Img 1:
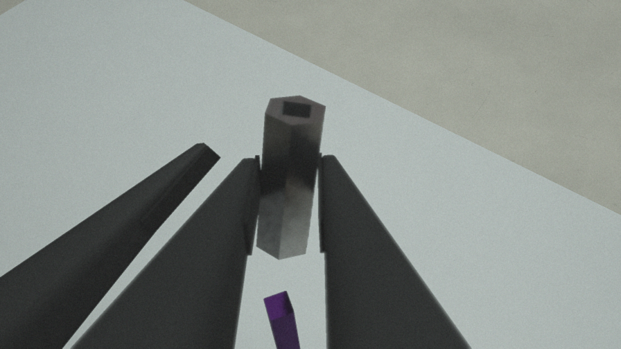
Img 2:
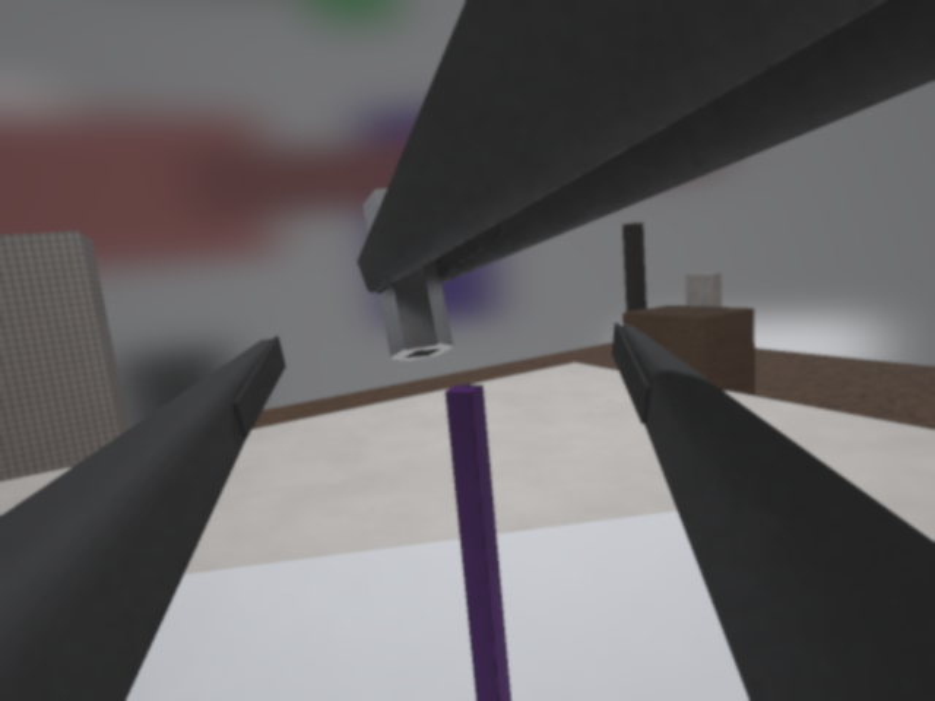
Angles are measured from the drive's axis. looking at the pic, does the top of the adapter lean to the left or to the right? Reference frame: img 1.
right
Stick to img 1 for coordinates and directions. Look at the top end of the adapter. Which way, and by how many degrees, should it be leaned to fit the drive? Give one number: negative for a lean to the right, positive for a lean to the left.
+12°
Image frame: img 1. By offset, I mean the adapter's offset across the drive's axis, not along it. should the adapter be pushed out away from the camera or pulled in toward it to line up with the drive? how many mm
pulled in toward the camera, 14.1 mm
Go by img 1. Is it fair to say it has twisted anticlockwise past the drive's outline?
No
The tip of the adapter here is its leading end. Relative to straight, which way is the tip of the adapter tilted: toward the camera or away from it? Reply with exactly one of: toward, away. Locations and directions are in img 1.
toward
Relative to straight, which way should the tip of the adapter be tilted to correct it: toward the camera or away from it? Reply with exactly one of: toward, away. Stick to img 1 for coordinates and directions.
away
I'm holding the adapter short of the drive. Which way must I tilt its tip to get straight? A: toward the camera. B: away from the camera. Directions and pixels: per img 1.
B
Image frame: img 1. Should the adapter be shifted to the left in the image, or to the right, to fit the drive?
It should be shifted to the left.
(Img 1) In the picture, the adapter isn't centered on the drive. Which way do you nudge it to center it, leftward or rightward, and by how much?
Leftward, 4.1 mm
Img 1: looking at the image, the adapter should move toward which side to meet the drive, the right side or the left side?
the left side
